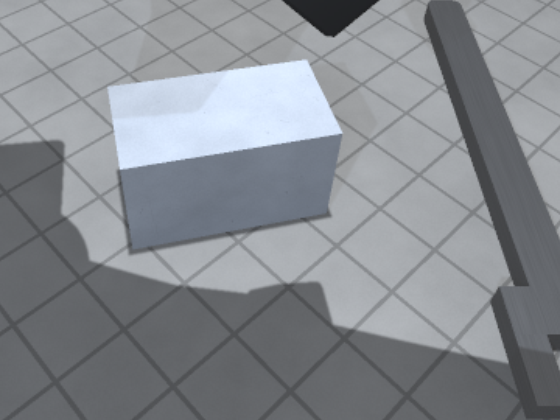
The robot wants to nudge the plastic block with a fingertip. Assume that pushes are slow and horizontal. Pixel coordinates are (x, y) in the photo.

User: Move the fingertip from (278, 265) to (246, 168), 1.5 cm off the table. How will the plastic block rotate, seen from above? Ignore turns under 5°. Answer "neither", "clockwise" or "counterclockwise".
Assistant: counterclockwise
